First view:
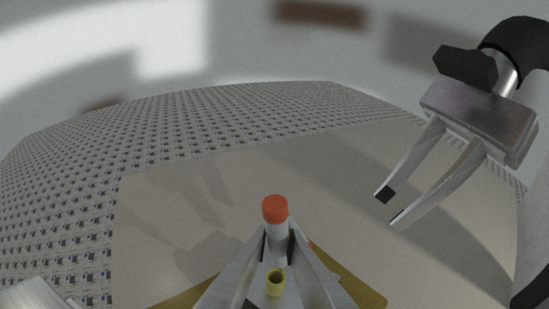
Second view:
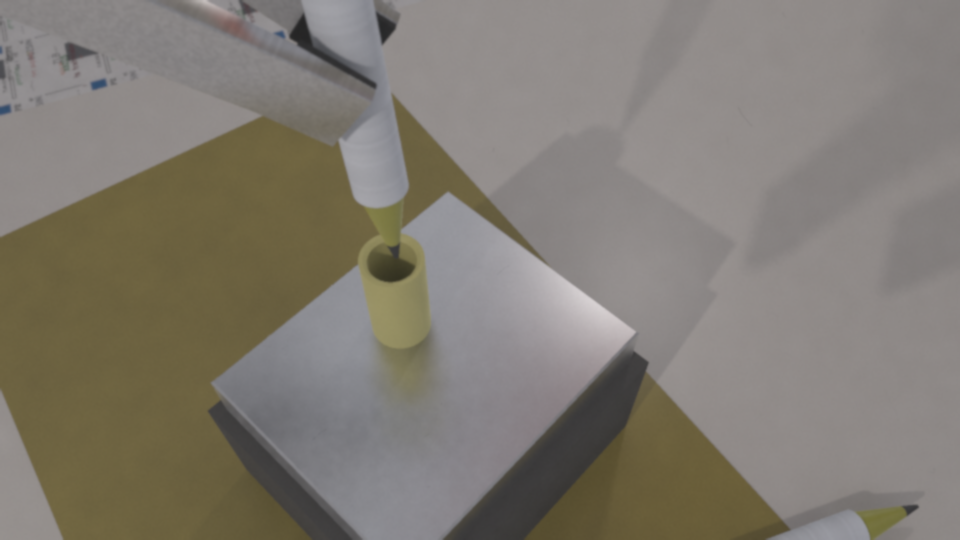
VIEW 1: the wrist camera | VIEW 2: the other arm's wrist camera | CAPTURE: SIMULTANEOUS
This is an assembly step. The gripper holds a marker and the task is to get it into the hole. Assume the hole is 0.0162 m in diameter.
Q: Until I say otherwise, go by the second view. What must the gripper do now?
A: Tilt the marker's upper end 3 degrees right and 8 degrees closer to the camera, pivoting on its lower end. Shift the marker 2 mm left and 6 mm farther from the camera. Then push it straight in.
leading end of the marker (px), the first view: [281, 271]
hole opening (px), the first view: [275, 276]
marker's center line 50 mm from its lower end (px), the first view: [279, 250]
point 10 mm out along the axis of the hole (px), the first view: [276, 273]
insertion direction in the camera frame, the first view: [-0.06, 0.84, 0.53]
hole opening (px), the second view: [391, 259]
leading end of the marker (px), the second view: [396, 256]
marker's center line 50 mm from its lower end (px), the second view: [367, 128]
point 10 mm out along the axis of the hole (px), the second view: [388, 240]
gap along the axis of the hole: 9 mm
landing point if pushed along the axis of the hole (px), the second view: [398, 272]
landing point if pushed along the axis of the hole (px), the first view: [280, 274]
